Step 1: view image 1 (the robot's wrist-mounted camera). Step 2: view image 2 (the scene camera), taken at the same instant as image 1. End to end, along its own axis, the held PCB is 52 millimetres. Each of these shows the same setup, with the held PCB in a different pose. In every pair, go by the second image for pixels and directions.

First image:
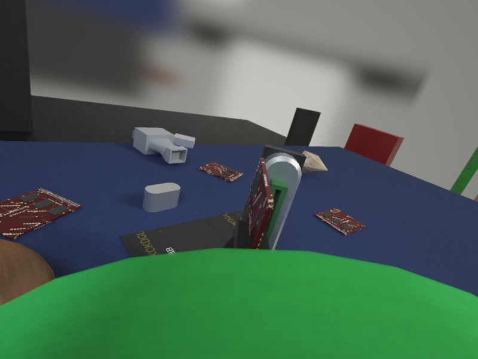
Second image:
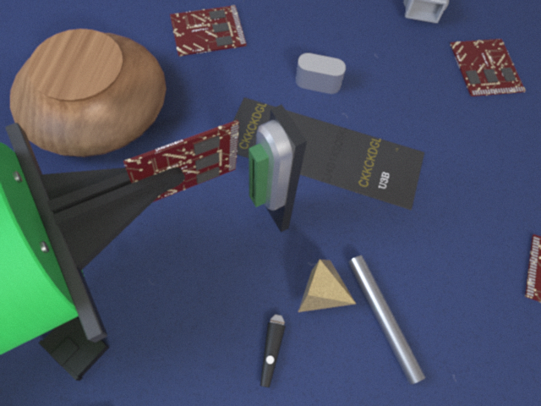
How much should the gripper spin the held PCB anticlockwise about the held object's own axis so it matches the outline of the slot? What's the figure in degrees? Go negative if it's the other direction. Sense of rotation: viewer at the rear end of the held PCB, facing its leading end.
+2

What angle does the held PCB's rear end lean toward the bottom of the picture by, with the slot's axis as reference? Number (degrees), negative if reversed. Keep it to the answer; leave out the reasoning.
-3

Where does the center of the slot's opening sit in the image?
x=252, y=180

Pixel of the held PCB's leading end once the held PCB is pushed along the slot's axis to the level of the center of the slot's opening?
x=240, y=145

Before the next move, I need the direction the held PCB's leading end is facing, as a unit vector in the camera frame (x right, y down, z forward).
[0.88, -0.38, 0.28]

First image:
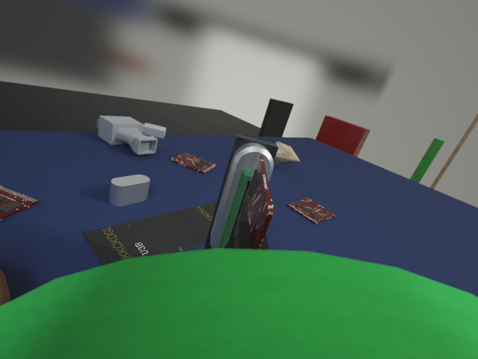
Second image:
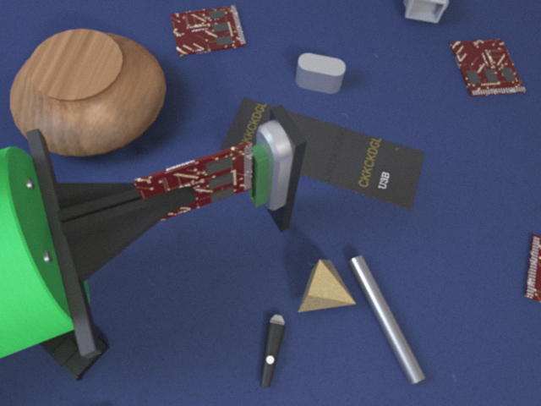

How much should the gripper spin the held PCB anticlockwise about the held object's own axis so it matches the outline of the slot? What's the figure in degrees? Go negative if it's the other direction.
0

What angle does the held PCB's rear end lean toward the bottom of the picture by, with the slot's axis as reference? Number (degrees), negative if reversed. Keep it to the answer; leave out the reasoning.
-6

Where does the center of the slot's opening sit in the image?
x=252, y=180

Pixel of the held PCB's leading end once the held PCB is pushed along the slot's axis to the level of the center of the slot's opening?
x=253, y=166

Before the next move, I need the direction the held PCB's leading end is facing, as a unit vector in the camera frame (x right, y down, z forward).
[0.92, -0.34, 0.21]

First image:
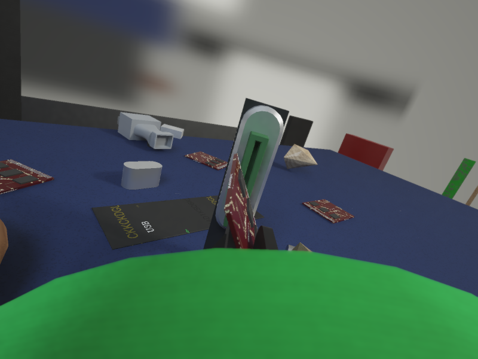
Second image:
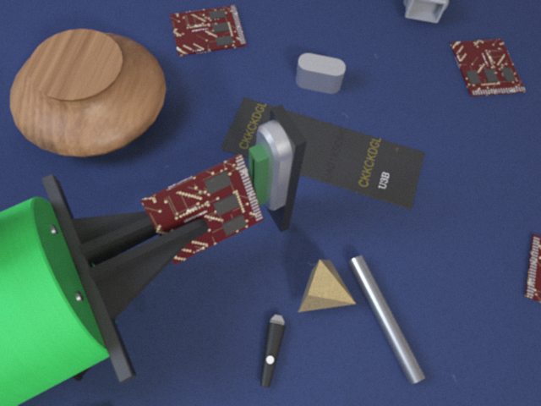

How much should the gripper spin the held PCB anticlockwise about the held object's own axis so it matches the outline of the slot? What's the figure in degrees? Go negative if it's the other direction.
-30

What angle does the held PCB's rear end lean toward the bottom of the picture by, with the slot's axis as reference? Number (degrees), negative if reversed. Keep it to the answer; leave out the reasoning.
0

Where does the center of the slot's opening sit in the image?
x=252, y=180

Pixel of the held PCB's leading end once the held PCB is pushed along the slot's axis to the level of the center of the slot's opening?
x=254, y=187

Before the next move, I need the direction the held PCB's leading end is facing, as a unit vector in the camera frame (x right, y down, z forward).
[0.88, -0.43, 0.20]

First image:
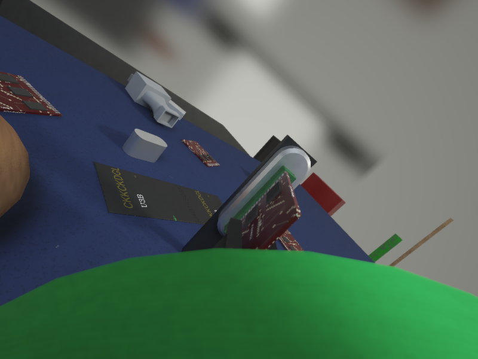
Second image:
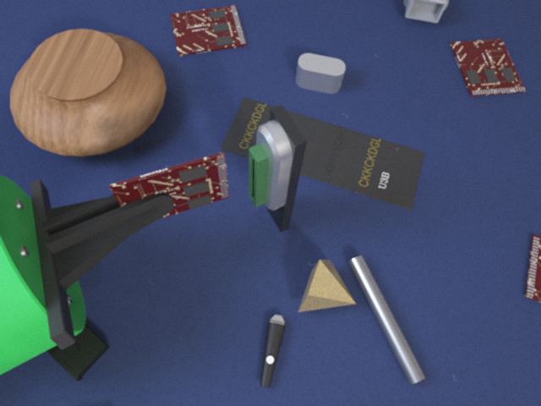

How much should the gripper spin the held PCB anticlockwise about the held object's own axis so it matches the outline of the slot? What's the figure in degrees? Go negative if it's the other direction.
-1

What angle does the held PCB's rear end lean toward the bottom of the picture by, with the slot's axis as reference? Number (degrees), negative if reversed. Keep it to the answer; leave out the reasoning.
-8

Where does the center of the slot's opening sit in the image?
x=252, y=180

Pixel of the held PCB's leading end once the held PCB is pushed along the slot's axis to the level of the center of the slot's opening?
x=246, y=167

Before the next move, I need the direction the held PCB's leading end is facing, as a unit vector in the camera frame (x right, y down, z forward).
[0.94, -0.30, 0.18]

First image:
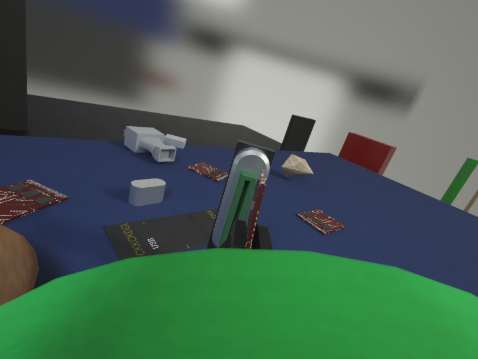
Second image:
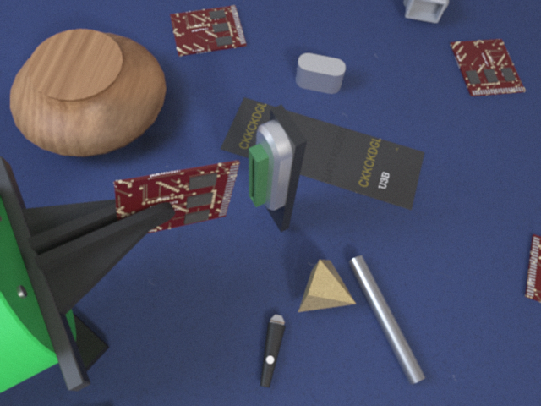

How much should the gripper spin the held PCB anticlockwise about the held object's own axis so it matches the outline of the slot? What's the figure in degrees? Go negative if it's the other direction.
-5

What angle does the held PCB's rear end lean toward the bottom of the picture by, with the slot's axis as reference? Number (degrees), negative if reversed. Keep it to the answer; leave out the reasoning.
-13

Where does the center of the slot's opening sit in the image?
x=252, y=180

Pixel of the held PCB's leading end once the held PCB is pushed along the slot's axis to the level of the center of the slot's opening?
x=258, y=177

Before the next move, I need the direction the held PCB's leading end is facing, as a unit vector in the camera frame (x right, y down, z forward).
[0.90, -0.19, 0.39]
